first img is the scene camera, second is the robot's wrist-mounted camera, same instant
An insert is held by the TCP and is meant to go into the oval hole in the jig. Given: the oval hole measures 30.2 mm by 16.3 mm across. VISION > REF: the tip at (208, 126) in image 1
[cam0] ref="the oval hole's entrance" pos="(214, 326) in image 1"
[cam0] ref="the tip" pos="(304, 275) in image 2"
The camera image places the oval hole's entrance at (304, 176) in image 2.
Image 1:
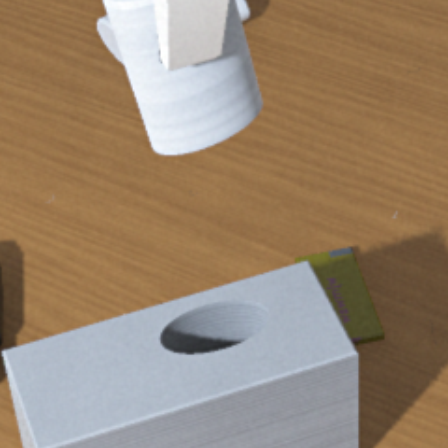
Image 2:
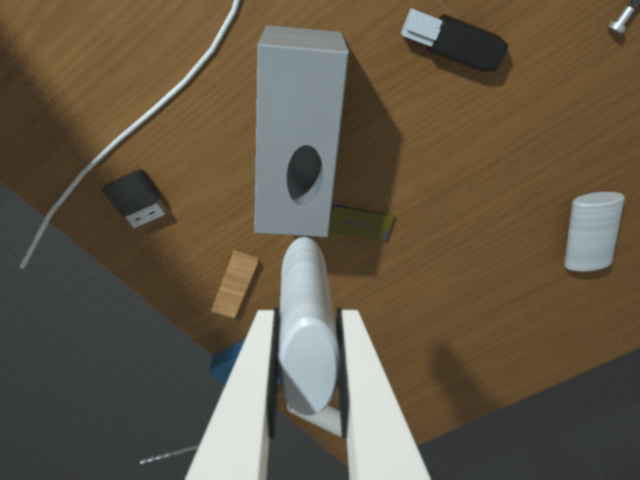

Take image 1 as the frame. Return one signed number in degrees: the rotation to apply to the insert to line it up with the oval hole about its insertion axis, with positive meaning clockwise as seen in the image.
4
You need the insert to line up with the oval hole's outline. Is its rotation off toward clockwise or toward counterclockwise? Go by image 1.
It's off toward counterclockwise.
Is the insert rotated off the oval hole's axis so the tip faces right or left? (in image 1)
Right
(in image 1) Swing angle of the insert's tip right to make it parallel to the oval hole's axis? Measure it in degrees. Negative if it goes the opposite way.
-9
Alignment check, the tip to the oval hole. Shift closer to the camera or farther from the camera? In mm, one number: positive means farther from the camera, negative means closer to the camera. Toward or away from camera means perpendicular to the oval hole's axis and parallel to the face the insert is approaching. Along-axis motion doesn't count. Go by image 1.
-0.6
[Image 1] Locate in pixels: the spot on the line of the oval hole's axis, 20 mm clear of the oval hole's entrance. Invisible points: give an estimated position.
(210, 275)
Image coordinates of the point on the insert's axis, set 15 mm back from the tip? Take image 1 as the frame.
(194, 81)
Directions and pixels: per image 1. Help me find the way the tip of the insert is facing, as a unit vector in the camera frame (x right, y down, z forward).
[0.20, 0.67, 0.71]
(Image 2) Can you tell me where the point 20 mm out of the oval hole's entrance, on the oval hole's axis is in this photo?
(304, 197)
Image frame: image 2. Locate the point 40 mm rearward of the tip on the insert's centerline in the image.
(308, 351)
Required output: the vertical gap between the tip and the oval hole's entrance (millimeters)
70.8 mm
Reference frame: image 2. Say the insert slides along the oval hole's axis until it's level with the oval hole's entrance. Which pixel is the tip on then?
(304, 182)
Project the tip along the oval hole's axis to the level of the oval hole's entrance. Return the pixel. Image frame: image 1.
(224, 324)
